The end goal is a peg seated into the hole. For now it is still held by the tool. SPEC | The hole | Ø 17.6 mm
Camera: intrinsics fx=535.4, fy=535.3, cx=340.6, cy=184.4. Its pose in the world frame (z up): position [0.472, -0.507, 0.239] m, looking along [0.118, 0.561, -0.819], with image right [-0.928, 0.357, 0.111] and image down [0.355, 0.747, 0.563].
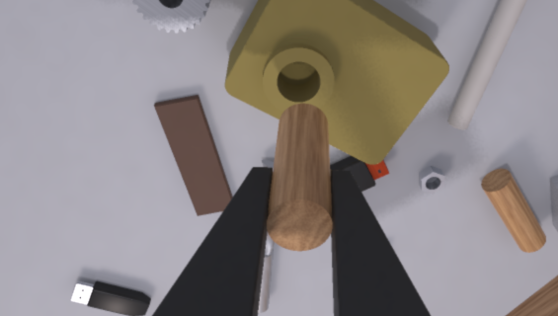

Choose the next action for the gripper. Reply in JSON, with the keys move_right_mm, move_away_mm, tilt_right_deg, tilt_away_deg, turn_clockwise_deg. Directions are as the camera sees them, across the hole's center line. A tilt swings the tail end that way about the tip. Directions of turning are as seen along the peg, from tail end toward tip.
{"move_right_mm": 0.1, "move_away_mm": 1.1, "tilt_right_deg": 4, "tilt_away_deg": 1, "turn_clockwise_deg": 0}
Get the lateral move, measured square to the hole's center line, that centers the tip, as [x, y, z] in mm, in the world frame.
[0.2, 1.0, 0.0]
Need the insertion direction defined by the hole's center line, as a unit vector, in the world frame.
[0.00, 0.00, -1.00]
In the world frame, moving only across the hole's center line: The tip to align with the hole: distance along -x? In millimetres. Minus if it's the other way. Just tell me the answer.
0
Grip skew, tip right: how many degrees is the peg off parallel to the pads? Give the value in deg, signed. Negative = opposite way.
0
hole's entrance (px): (298, 82)
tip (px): (303, 125)
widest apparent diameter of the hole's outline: 44 px
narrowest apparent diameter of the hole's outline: 40 px
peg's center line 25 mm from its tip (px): (302, 164)
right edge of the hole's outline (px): (320, 80)
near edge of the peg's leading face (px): (301, 103)
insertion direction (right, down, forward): [-0.11, -0.56, 0.82]
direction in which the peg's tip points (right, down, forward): [-0.04, -0.56, 0.83]
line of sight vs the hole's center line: 24°
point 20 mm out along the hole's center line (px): (301, 104)
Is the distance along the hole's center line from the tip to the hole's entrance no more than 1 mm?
no
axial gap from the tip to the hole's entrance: 39 mm
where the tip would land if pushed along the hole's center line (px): (298, 80)
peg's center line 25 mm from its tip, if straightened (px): (307, 164)
